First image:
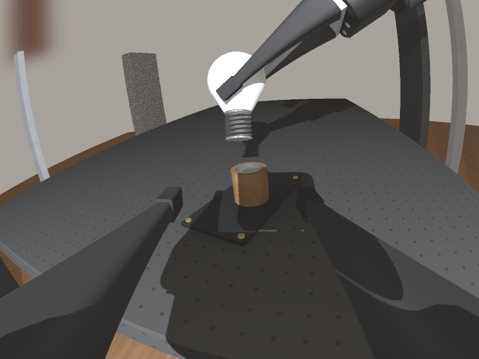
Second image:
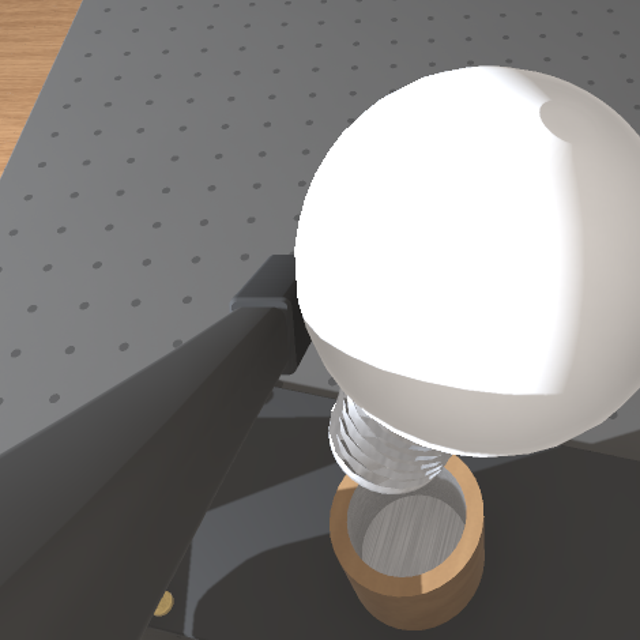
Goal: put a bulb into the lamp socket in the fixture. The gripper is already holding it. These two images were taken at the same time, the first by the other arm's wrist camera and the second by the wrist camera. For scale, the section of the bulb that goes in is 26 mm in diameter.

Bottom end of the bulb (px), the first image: [239, 139]
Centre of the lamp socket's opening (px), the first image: [248, 168]
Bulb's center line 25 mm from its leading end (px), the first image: [237, 113]
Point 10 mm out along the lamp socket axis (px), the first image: [247, 158]
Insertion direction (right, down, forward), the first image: [0.11, 0.91, 0.39]
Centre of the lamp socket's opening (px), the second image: [406, 513]
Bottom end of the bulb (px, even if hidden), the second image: [389, 435]
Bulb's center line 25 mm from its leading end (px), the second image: [424, 374]
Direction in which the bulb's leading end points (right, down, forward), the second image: [-0.35, 0.63, 0.69]
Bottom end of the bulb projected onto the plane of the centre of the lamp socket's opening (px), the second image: [402, 487]
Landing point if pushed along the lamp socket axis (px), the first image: [242, 168]

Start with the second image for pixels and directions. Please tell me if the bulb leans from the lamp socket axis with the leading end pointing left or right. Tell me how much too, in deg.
20° left

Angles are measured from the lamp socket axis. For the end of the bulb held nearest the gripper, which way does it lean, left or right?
right

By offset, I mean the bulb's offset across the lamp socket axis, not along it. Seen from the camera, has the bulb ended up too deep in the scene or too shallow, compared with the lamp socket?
Too deep

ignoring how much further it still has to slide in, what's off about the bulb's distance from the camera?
it's too far

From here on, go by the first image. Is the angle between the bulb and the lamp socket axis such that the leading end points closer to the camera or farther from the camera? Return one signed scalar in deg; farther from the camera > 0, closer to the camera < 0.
-20

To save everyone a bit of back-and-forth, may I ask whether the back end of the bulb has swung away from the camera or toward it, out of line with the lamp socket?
Away
